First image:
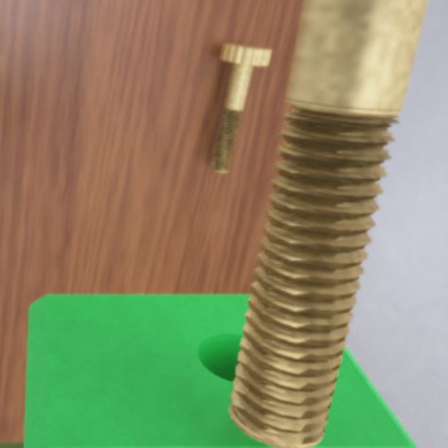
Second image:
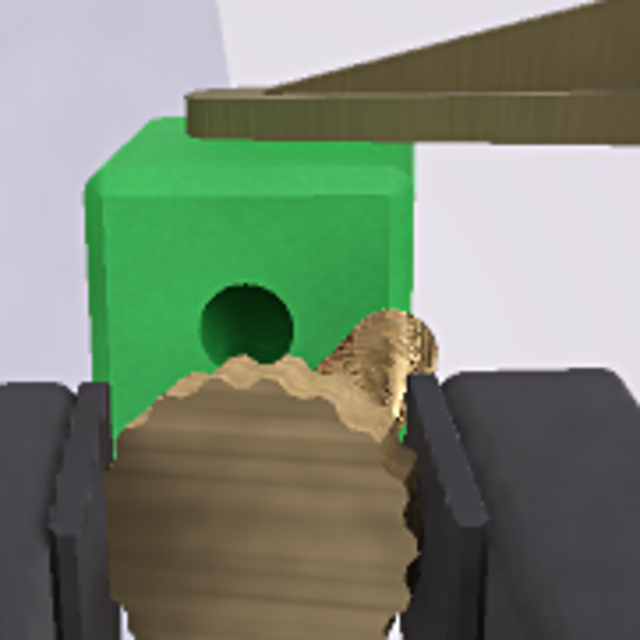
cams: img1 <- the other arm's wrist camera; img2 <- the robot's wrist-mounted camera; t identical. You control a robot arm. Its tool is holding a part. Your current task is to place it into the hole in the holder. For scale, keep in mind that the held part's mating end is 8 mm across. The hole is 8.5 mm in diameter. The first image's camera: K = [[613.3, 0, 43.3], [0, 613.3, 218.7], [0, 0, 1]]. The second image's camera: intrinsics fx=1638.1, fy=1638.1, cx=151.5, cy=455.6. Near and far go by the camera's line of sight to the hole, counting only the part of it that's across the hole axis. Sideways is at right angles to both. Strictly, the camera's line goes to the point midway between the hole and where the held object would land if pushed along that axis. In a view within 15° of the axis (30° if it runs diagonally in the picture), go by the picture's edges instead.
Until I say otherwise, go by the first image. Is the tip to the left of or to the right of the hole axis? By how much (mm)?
4.3 mm right
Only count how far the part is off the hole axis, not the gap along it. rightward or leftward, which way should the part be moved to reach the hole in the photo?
leftward
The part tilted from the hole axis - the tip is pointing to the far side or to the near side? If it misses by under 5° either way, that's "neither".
near side
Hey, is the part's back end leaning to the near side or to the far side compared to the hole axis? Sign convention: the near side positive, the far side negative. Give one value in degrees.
-9
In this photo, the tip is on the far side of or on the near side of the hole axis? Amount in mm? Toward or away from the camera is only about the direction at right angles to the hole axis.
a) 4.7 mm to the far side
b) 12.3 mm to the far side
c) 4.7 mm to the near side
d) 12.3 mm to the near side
d
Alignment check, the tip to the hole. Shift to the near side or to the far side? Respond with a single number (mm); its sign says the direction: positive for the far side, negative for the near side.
+12.3
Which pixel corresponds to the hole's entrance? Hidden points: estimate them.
(238, 357)
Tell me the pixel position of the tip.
(274, 422)
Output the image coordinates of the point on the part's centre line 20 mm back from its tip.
(321, 198)
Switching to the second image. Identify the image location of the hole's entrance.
(246, 330)
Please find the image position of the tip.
(393, 353)
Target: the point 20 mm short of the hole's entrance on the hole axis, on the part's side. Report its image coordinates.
(221, 398)
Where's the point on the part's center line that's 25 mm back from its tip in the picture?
(337, 425)
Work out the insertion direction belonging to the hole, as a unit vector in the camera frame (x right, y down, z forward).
[0.15, -0.34, 0.93]
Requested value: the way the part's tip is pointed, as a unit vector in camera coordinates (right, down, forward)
[0.29, -0.26, 0.92]
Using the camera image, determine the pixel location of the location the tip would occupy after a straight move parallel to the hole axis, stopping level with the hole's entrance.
(393, 342)
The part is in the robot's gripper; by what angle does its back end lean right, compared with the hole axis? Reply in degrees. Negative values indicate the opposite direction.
-9
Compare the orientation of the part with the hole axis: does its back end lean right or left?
left
